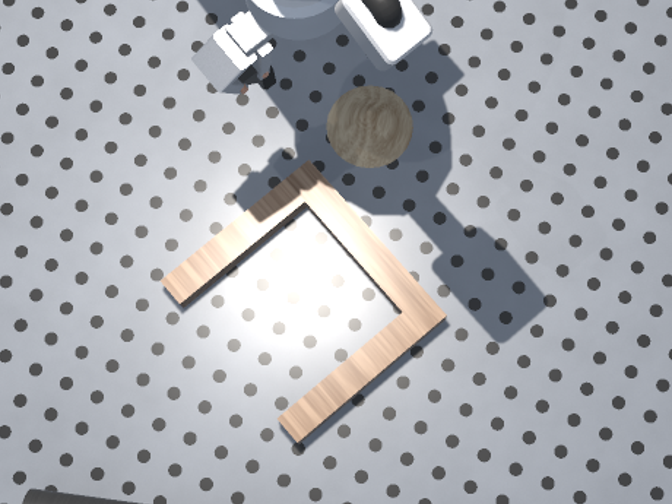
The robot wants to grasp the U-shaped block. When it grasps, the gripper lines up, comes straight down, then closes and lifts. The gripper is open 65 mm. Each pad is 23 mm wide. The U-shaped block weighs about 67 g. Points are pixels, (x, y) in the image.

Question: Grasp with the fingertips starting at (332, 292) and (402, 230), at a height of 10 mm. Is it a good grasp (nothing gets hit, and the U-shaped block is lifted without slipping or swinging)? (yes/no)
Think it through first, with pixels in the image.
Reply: Way in: clear.
The fingers overlap it by 4 mm from their tips.
Width at the pads: 21 mm
Once gripped, the pads press on it head-on.
Weight: about 67 g
Center of mass: (321, 285), 41 mm horizontally from the middle of where it's gripped
The pads can hold that.
Answer: yes
